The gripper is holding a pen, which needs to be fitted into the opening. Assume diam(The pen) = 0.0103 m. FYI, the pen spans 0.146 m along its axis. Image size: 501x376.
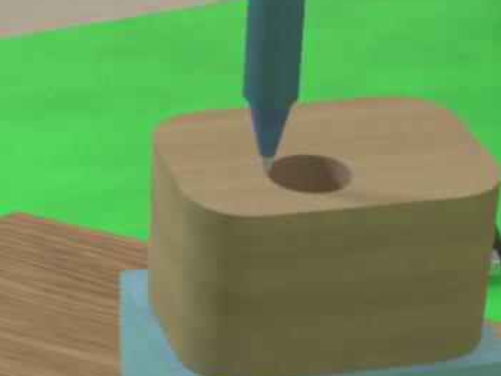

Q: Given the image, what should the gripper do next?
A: Move the pen 0.82 cm right and 0.48 cm away from the camera. Then guide it straight in.
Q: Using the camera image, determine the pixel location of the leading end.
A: (265, 173)
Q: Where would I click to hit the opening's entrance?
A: (309, 173)
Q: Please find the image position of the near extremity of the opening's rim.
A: (308, 193)
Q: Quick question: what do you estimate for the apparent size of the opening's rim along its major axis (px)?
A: 86 px
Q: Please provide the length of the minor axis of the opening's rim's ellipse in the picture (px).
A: 38 px
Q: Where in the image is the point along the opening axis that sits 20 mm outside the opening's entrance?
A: (317, 75)
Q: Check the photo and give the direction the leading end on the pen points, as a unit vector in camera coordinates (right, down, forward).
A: [-0.05, 0.82, 0.57]
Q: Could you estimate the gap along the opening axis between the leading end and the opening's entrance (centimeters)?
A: 0.19 cm
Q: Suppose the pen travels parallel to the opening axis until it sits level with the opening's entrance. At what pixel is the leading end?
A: (265, 182)
